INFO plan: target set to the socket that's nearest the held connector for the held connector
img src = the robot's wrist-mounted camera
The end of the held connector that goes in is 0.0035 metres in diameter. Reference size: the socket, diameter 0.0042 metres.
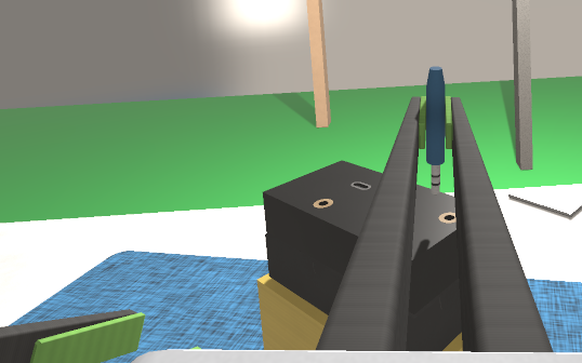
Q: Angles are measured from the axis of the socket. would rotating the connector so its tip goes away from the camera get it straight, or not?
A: no
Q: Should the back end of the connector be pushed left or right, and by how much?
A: Left, 3°
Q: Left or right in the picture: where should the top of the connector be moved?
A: Left
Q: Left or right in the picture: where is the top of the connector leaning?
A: Right
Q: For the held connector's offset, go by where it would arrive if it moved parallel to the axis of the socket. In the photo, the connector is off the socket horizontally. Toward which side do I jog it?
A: The right side
